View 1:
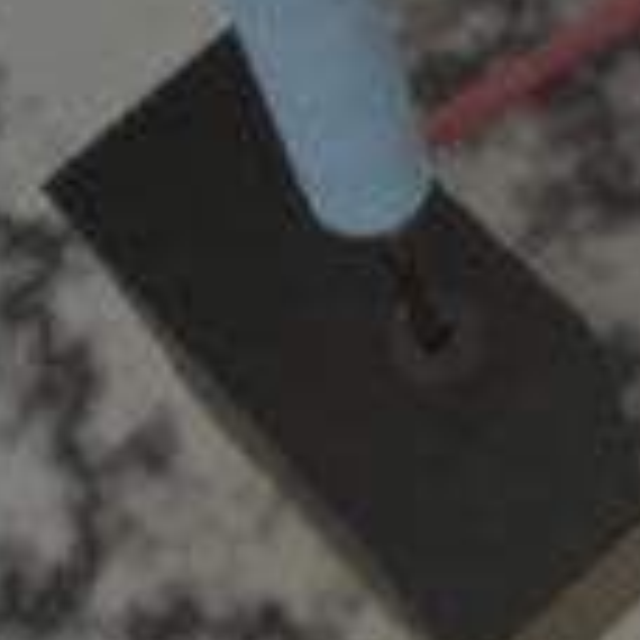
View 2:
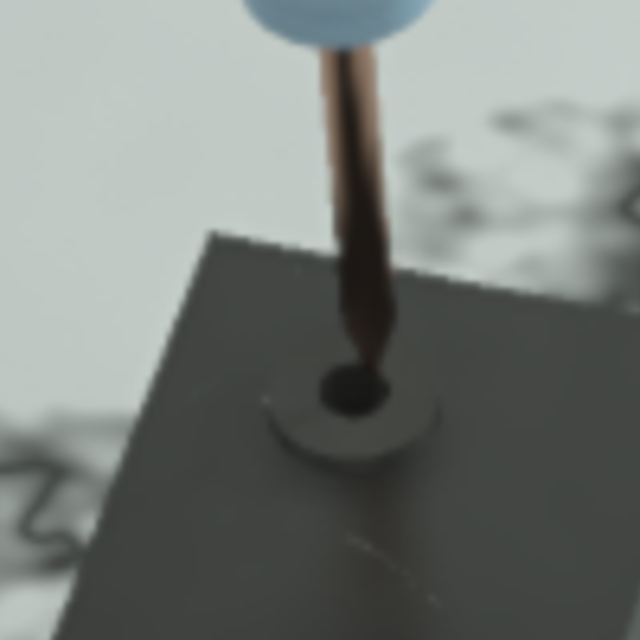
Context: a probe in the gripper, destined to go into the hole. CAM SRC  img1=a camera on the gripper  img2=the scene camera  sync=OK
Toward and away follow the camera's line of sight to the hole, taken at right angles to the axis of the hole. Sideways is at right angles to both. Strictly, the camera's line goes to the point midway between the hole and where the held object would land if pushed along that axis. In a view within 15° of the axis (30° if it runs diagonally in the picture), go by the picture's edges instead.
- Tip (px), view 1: (428, 340)
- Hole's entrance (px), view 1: (435, 334)
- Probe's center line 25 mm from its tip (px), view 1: (384, 222)
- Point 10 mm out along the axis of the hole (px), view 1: (413, 290)
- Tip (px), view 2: (373, 375)
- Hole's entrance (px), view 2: (353, 390)
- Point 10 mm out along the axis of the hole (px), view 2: (348, 281)
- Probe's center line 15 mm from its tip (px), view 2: (359, 200)
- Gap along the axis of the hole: 0.0011 m
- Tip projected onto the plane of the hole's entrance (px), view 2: (374, 387)
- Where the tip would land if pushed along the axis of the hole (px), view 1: (430, 344)

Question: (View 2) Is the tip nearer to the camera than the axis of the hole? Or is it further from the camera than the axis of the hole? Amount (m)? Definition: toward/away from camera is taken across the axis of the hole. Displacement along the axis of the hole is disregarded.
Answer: 0.0002 m further

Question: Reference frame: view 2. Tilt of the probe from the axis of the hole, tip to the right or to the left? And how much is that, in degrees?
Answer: 2° right

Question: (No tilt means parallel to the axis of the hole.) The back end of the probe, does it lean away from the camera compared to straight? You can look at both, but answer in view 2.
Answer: Yes

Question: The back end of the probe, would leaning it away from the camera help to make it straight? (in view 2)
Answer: No

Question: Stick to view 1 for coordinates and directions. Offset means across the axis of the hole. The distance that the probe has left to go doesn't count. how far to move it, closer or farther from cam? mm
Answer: farther, 0.8 mm

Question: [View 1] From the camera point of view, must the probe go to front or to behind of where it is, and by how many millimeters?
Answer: To behind, 0.8 mm
